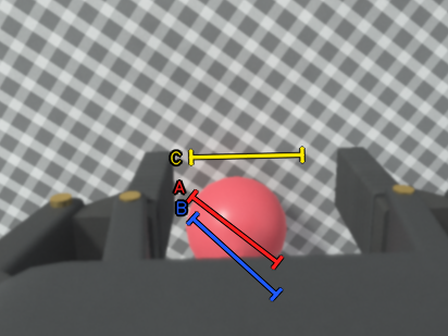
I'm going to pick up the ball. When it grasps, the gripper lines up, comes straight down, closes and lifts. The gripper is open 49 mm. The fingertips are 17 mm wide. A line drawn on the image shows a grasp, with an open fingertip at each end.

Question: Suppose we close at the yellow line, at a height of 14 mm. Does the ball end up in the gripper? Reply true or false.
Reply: false
